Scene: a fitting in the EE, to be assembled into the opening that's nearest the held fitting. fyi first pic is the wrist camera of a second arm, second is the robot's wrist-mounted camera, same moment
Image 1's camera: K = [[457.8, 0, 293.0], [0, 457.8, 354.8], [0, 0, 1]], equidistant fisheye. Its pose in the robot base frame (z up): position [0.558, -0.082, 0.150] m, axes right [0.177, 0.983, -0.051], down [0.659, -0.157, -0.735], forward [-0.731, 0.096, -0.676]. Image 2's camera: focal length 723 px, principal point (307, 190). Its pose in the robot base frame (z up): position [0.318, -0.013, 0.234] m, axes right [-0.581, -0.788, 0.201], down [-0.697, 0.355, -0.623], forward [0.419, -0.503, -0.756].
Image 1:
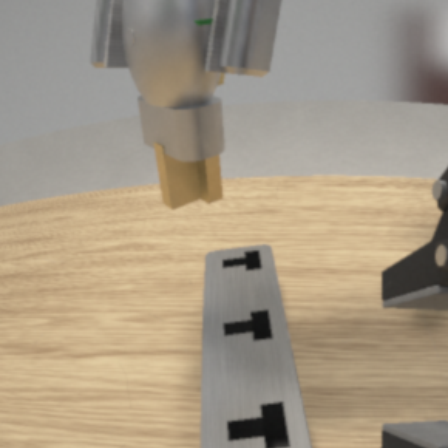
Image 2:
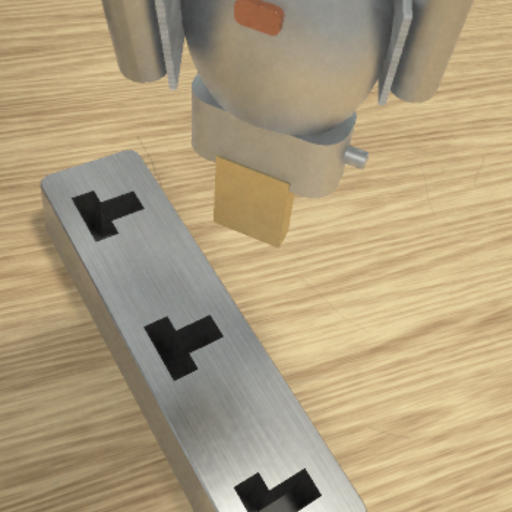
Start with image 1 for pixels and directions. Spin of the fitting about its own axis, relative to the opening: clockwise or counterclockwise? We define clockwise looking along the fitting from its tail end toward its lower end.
Counterclockwise

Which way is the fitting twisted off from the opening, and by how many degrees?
Counterclockwise, 34°

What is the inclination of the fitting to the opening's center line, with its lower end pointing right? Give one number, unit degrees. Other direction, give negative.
-2

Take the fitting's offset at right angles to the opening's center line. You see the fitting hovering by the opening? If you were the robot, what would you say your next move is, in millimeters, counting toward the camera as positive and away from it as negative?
+3 mm

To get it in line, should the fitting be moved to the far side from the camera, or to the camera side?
To the camera side, 3 mm.

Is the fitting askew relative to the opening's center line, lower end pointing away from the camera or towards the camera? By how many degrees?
Away, 4°
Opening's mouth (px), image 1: (247, 326)
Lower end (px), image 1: (189, 199)
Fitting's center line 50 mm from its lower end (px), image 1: (173, 65)
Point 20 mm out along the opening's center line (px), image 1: (241, 288)
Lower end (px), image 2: (260, 211)
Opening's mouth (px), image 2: (188, 339)
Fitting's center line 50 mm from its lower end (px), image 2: (279, 59)
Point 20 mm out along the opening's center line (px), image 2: (193, 307)
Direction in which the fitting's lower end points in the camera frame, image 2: [-0.12, 0.65, 0.75]
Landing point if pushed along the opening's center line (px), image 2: (231, 325)
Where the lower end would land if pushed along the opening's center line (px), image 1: (213, 327)
